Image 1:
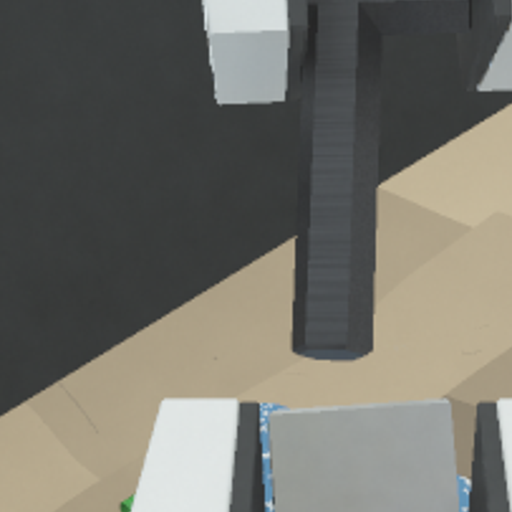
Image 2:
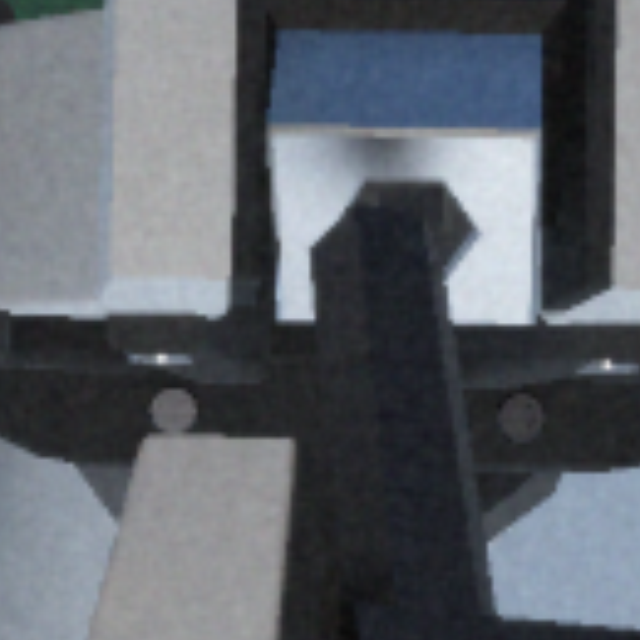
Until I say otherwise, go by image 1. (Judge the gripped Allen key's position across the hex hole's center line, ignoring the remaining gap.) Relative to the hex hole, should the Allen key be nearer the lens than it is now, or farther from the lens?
Nearer
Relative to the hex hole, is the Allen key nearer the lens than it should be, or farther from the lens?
Farther
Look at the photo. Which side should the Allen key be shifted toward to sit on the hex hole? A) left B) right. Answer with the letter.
B
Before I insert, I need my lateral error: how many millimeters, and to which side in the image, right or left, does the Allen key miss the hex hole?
1.7 mm, left
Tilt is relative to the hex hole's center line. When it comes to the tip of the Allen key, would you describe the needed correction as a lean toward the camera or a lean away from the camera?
Away
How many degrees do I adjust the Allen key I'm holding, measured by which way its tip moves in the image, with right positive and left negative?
6°
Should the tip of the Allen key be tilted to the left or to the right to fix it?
The tip should be tilted to the right.
